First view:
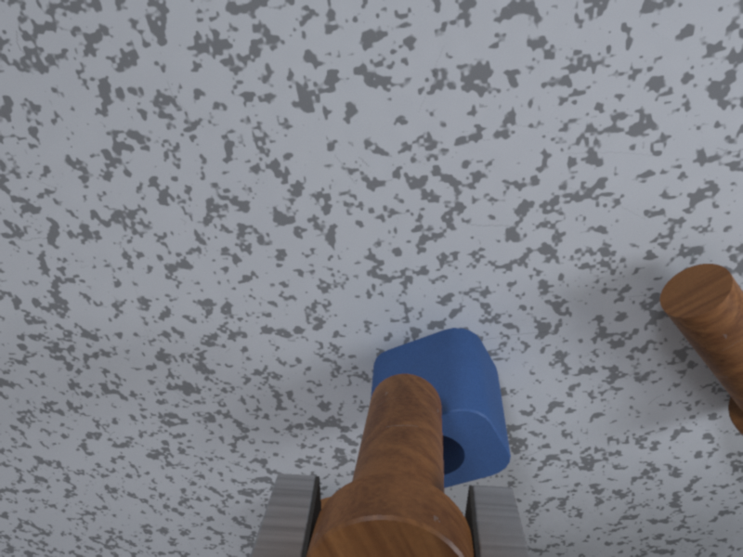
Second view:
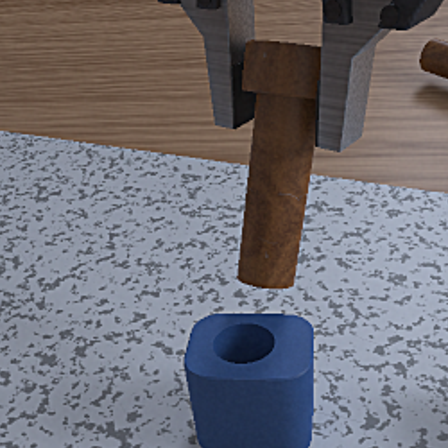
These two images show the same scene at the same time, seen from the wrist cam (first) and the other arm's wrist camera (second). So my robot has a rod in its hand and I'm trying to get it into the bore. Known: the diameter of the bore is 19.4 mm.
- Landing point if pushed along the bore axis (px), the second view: [266, 292]
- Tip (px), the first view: [405, 406]

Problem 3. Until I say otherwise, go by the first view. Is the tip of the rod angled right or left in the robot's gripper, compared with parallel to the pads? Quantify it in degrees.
Right, 2°
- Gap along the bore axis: 4.7 mm
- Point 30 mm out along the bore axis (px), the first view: [434, 550]
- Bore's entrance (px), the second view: [243, 342]
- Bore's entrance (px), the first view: [432, 455]
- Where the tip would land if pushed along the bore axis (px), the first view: [405, 394]

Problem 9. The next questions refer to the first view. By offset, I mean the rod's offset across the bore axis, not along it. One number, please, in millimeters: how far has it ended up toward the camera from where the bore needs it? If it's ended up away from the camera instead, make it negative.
+25.8 mm

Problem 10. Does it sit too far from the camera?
No.
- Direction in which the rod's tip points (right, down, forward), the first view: [0.11, -0.23, 0.97]
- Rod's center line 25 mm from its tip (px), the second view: [275, 202]
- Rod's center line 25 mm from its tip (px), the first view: [400, 455]

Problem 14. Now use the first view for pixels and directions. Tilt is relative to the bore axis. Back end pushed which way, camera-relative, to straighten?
Away from the camera.
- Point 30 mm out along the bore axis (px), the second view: [236, 259]
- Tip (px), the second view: [265, 280]

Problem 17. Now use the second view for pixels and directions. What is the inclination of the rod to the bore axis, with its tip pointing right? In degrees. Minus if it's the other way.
-11

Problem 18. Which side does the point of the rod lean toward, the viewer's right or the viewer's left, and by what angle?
The viewer's left, 11°
